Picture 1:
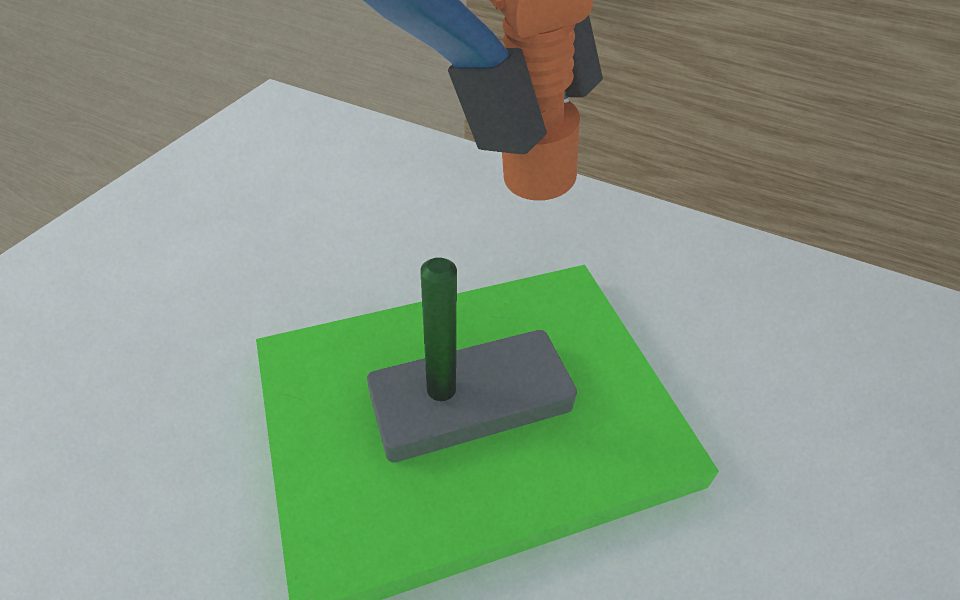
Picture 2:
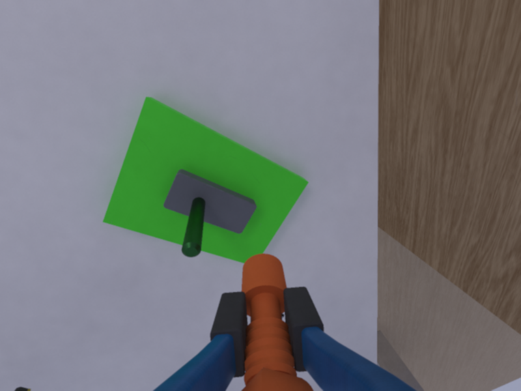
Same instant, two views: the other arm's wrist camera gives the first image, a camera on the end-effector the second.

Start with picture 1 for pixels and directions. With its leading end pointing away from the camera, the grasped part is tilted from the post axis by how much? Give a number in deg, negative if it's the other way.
7

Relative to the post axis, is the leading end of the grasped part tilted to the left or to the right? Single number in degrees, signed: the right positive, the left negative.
6

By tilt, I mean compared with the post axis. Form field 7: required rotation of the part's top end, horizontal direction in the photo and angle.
Right, 6°

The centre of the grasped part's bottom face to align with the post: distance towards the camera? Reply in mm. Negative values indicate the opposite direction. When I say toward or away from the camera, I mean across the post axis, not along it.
26

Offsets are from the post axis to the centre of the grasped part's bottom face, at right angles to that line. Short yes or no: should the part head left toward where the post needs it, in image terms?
Yes

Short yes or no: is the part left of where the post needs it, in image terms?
No
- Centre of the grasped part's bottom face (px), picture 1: (539, 175)
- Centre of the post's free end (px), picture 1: (438, 265)
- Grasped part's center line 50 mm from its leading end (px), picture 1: (538, 14)
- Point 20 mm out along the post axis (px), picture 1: (437, 211)
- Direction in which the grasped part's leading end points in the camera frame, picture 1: [0.08, 0.59, 0.80]
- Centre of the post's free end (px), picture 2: (191, 252)
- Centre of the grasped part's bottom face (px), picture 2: (262, 269)
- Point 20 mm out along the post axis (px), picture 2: (186, 279)
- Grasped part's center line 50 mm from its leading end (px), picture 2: (271, 385)
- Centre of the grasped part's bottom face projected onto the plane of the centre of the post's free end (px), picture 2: (257, 251)
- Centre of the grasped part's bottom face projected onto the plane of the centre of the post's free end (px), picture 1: (535, 213)

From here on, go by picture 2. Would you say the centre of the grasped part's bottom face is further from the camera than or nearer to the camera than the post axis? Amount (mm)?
Further, 6 mm

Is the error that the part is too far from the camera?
Yes

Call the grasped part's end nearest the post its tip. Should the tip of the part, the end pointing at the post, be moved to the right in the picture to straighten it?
No
